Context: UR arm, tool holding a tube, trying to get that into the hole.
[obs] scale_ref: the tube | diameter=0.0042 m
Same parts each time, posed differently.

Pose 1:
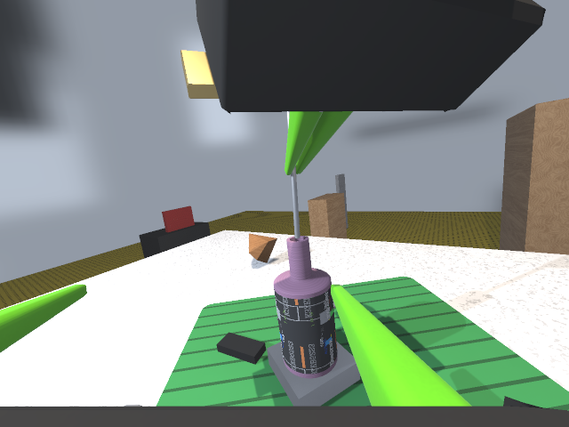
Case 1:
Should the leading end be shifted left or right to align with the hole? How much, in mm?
0 mm
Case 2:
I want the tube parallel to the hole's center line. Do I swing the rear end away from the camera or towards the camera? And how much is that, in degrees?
0 degrees
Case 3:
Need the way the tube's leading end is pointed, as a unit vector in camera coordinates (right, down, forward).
[0.07, 0.98, 0.19]
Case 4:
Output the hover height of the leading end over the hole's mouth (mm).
1 mm

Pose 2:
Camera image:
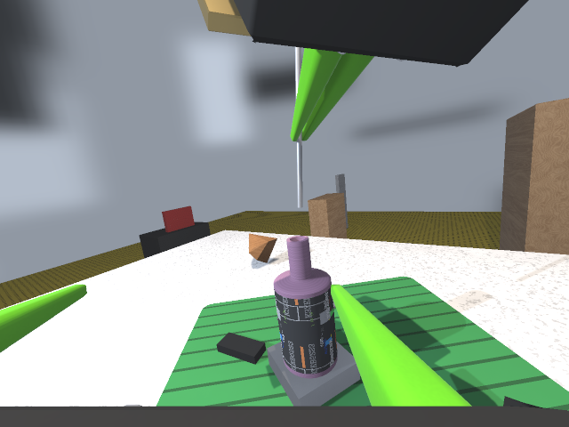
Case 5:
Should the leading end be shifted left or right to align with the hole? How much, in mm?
Left, 5 mm
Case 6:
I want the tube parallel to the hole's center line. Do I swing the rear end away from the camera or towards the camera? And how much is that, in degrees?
Towards, 4 degrees
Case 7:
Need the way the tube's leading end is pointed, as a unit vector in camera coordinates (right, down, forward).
[0.02, 0.99, 0.12]
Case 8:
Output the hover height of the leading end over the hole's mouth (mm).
25 mm

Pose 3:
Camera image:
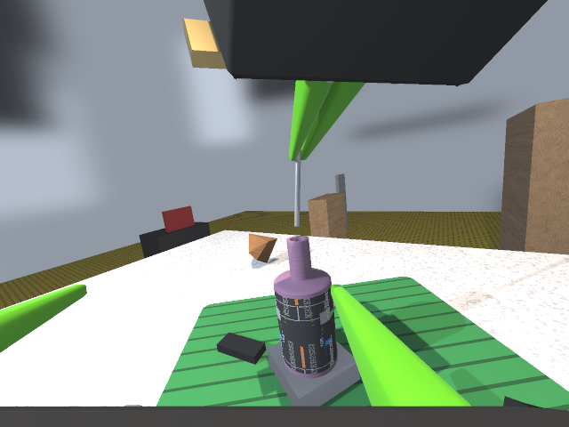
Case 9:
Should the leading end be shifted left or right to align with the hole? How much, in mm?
Left, 1 mm
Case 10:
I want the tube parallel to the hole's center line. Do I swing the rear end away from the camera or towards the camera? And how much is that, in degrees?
Away, 1 degree
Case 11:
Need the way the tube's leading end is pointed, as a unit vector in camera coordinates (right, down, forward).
[-0.01, 0.98, 0.19]
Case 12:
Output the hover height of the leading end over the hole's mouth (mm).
11 mm

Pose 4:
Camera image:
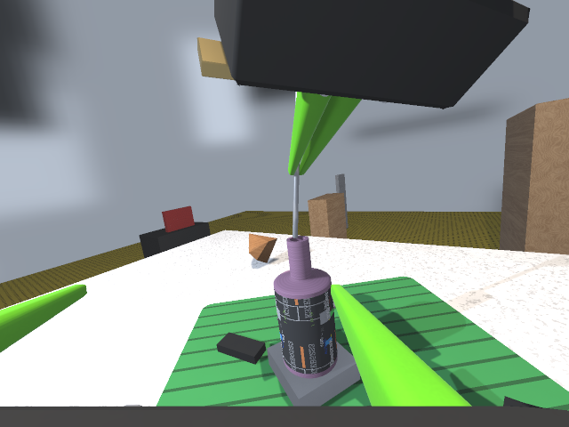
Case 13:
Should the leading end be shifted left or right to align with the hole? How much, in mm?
Right, 2 mm
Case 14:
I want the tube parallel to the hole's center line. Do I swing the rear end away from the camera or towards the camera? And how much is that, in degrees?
Away, 1 degree
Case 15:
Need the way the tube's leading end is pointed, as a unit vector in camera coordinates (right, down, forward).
[-0.01, 0.98, 0.19]
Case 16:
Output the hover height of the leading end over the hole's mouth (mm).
0 mm

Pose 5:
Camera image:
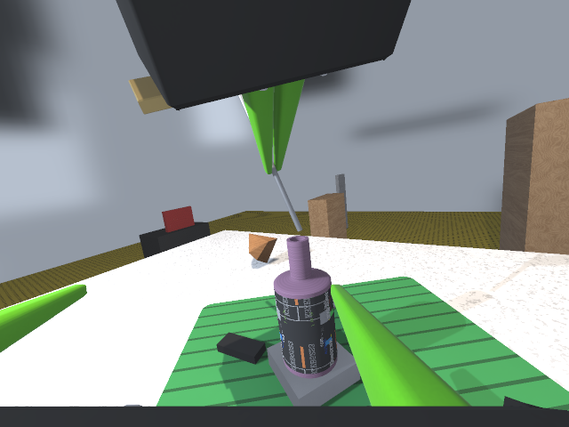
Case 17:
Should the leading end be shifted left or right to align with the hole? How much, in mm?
Left, 3 mm
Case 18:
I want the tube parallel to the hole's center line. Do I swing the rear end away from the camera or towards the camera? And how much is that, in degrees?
Towards, 6 degrees
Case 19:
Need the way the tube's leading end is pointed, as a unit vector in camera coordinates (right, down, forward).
[0.40, 0.91, 0.06]
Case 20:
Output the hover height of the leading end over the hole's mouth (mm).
7 mm

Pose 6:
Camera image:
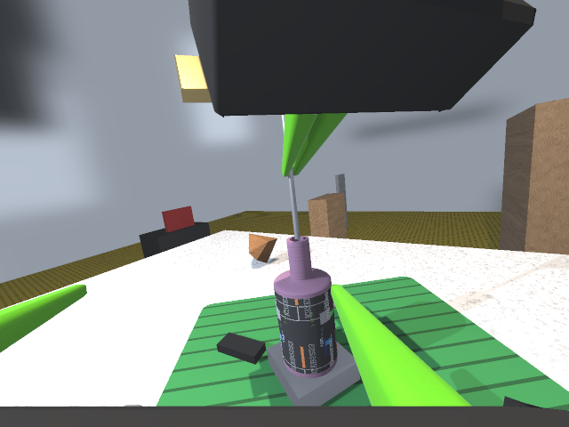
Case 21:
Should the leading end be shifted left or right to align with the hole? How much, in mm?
0 mm
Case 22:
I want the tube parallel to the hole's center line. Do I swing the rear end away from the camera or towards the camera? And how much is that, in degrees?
0 degrees
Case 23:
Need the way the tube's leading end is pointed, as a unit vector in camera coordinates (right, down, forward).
[0.11, 0.98, 0.18]
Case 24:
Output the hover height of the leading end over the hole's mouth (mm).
0 mm

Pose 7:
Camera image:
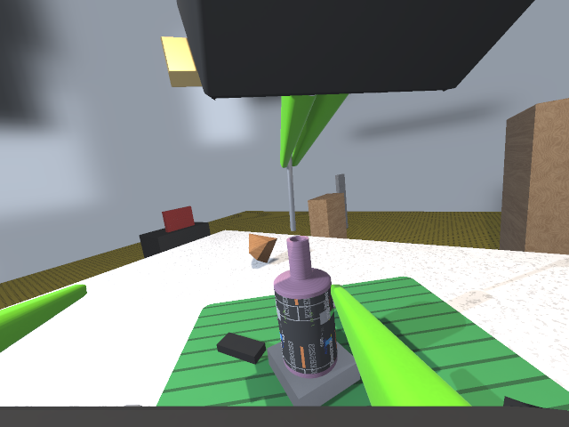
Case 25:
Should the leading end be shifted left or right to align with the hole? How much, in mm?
Right, 3 mm
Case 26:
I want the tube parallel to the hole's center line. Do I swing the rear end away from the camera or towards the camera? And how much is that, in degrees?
Away, 7 degrees
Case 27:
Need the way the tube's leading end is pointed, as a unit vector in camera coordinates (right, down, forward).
[0.07, 0.95, 0.29]
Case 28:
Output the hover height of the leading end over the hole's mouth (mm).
7 mm
